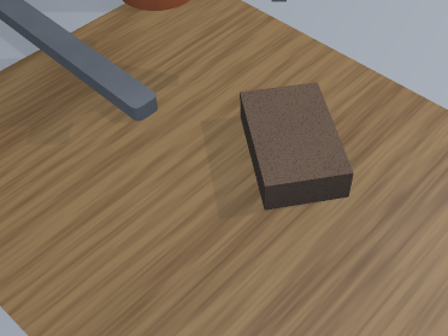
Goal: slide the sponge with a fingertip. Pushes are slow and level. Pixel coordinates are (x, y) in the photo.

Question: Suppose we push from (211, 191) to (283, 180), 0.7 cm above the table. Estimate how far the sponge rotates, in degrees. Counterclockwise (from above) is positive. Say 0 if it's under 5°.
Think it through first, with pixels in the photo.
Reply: In the photo, it goes mostly right.
The center of mass is at (292, 142). Projected to the push's height, it's at (292, 148).
The push's line passes below the center of mass.
Pushing right, below the center of mass, turns it counterclockwise.
Answer: 18
